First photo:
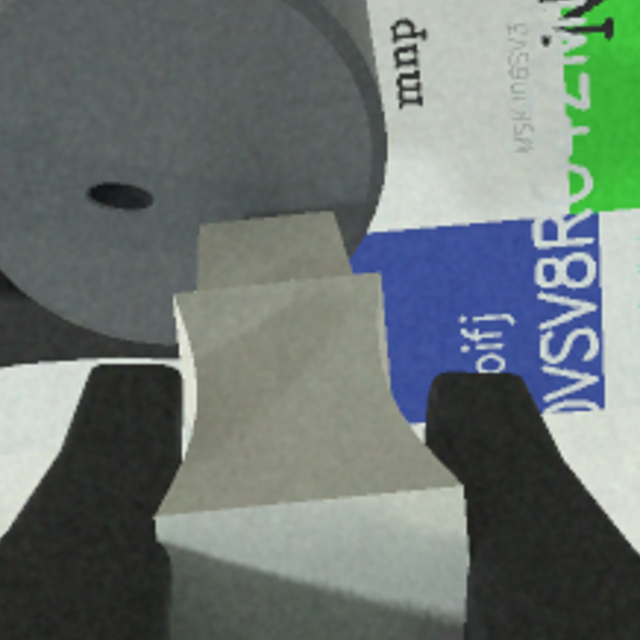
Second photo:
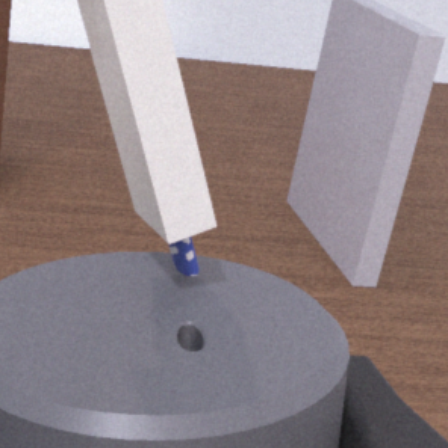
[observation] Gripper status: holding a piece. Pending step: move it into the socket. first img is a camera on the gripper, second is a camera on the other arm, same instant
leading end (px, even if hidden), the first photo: (266, 233)
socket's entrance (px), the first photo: (121, 198)
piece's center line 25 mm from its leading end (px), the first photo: (276, 297)
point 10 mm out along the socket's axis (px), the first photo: (115, 248)
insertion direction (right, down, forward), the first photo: [0.03, -0.48, 0.87]
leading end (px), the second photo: (186, 267)
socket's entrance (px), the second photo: (190, 335)
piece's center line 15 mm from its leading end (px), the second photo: (152, 137)
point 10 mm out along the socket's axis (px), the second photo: (194, 239)
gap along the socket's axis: 2 mm
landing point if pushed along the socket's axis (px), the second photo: (186, 280)
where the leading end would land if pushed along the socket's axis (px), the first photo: (266, 225)
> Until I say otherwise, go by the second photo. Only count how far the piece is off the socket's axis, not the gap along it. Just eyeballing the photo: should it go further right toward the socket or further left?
It should go further right.
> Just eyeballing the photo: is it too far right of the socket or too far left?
It's too far left.
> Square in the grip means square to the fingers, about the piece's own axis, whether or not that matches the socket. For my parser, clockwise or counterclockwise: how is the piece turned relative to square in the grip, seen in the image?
counterclockwise
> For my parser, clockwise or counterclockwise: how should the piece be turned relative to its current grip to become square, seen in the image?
clockwise
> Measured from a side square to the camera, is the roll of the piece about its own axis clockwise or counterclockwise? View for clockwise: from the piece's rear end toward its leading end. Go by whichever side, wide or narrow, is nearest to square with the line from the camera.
counterclockwise
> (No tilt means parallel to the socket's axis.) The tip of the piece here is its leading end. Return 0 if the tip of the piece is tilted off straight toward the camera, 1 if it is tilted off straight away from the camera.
1
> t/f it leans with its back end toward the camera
true
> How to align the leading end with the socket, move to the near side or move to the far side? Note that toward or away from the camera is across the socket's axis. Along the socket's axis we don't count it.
near side
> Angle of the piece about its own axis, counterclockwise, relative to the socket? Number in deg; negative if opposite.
15
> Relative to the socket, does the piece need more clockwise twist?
Yes.
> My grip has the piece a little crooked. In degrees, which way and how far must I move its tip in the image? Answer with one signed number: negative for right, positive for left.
15°
